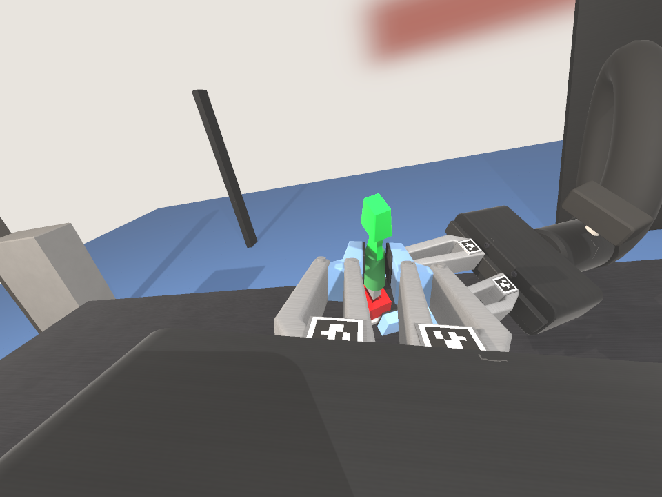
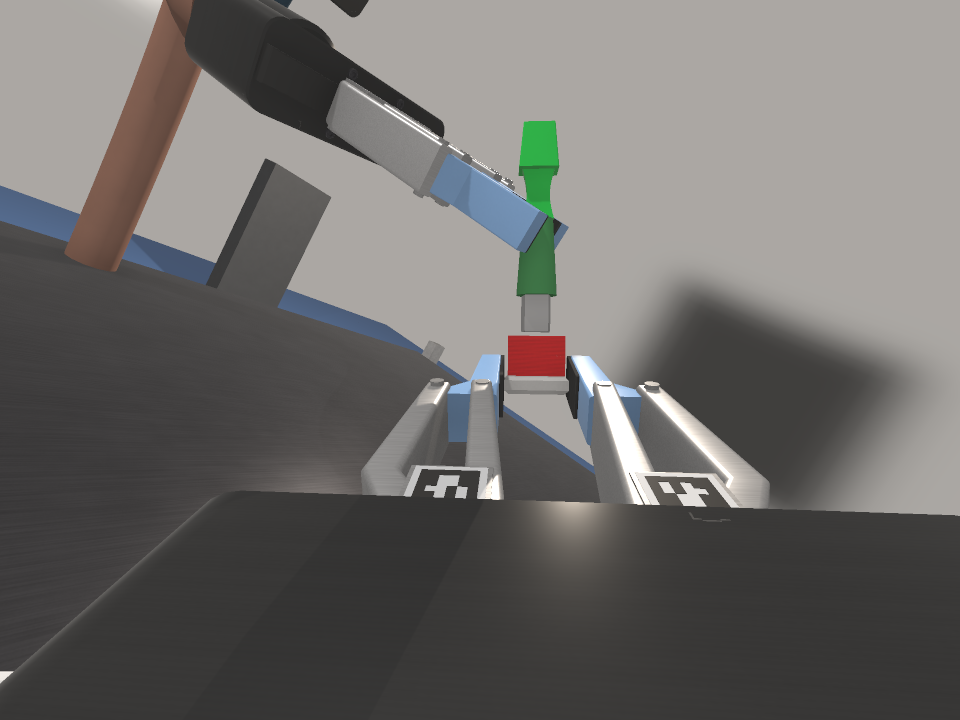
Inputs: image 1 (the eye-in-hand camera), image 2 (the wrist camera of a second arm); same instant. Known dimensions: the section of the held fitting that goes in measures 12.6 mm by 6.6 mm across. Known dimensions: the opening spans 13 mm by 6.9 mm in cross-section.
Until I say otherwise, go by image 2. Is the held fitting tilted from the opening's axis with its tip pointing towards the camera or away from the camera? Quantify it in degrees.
0°
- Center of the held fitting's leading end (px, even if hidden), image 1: (373, 291)
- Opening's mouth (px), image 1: (373, 292)
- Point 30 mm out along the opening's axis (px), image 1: (374, 269)
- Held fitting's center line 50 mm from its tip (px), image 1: (375, 249)
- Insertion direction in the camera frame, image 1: [0.09, 0.61, 0.79]
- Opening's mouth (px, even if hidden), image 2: (535, 336)
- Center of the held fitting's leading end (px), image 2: (535, 331)
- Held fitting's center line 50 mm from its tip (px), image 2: (537, 214)
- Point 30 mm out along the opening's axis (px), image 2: (536, 266)
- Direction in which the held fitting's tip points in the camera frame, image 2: [-0.01, 1.00, 0.02]
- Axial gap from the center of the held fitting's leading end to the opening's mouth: 2.0 mm
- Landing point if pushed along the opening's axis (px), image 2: (535, 336)
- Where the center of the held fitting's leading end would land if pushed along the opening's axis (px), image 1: (373, 292)
